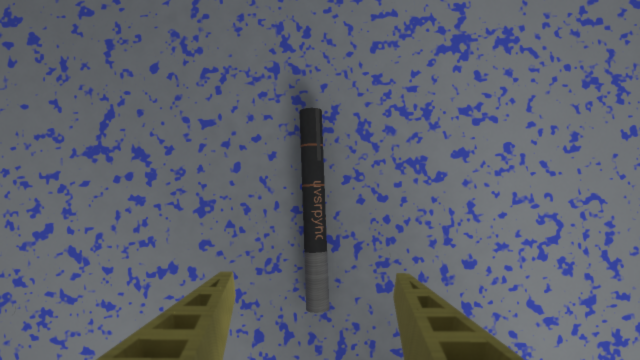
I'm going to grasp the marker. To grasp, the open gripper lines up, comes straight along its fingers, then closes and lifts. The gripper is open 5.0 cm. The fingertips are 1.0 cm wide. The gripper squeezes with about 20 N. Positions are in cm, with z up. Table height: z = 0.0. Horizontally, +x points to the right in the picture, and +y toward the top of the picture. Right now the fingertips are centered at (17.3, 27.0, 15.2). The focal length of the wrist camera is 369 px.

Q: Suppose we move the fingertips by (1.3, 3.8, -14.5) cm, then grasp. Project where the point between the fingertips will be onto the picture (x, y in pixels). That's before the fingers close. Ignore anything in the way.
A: (333, 185)

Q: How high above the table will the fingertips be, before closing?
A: 0.8 cm

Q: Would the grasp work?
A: Yes
